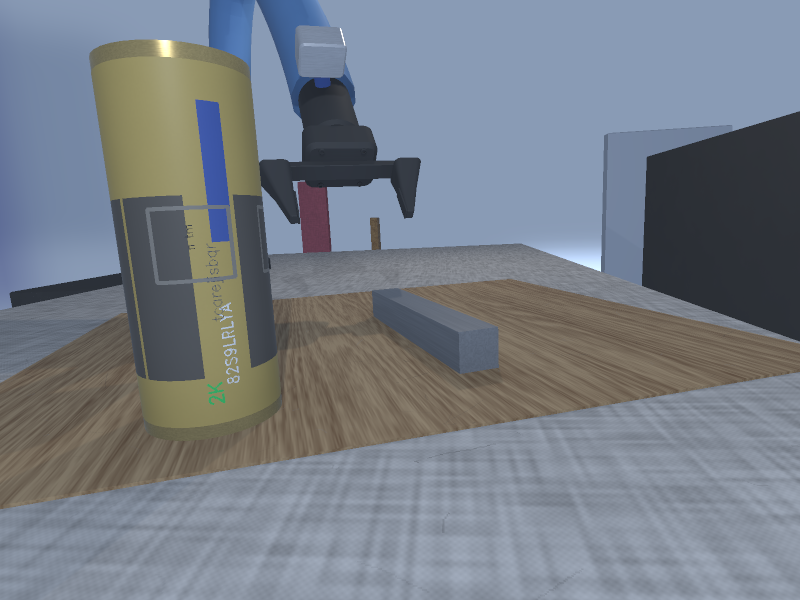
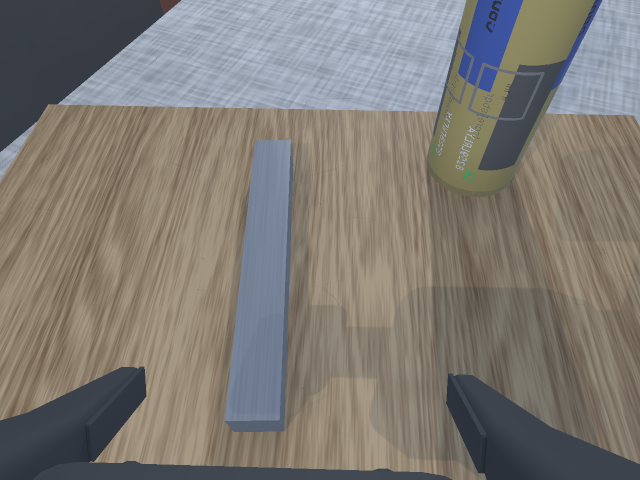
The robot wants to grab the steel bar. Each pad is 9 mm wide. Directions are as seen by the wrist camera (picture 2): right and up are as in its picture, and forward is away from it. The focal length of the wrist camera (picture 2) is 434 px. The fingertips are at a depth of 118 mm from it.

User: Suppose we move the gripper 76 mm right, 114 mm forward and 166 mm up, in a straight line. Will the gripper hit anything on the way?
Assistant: Yes.

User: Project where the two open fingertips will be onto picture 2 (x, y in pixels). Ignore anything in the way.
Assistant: (373, 2) and (528, 1)

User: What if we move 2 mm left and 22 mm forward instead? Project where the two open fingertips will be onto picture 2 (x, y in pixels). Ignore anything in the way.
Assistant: (166, 359) and (420, 365)

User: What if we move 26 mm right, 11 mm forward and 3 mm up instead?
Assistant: (247, 359) and (524, 365)

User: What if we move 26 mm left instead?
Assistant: (51, 381) and (350, 388)
